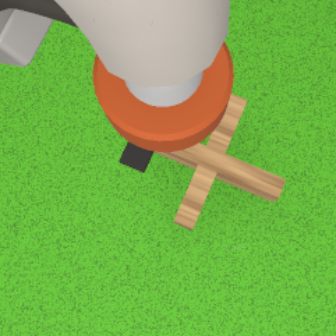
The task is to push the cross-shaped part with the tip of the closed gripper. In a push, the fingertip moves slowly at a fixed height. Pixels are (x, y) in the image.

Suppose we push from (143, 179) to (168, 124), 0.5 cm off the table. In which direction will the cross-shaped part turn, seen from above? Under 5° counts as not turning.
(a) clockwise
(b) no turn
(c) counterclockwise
a
